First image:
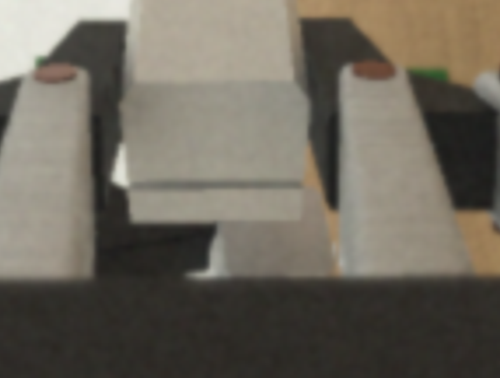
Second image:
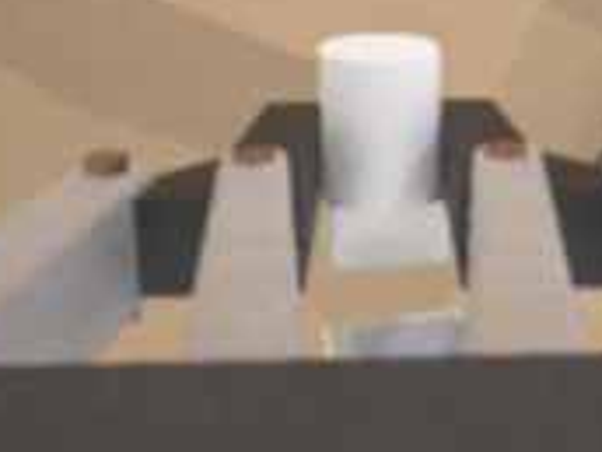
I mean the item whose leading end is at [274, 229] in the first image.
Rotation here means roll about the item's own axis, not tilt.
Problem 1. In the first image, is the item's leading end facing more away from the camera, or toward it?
Toward

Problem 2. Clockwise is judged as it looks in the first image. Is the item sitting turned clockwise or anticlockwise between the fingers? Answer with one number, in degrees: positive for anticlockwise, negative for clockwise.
-8.1
